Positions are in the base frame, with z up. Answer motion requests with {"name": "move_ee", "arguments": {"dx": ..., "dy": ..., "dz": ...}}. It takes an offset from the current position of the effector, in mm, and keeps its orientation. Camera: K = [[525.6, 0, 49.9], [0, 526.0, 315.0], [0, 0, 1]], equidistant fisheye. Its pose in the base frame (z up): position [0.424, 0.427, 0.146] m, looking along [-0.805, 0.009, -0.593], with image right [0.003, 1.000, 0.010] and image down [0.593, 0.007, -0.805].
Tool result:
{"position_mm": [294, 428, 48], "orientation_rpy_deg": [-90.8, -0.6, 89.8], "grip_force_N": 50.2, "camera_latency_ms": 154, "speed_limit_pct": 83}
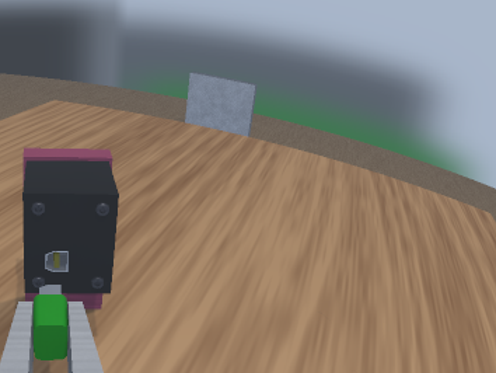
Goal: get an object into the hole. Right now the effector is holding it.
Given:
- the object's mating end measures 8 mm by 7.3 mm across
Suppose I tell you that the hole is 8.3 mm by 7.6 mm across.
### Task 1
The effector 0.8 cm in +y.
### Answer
{"name": "move_ee", "arguments": {"dx": 0, "dy": 8, "dz": 0}}

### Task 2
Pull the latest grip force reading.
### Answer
50.2 N

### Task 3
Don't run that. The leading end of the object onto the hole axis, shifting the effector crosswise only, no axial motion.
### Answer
{"name": "move_ee", "arguments": {"dx": 0, "dy": 3, "dz": 1}}
